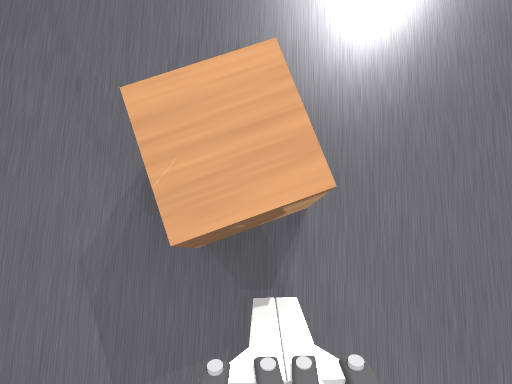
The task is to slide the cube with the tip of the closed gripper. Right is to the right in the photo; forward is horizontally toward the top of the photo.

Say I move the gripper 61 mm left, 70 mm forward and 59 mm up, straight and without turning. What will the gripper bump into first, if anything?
The cube
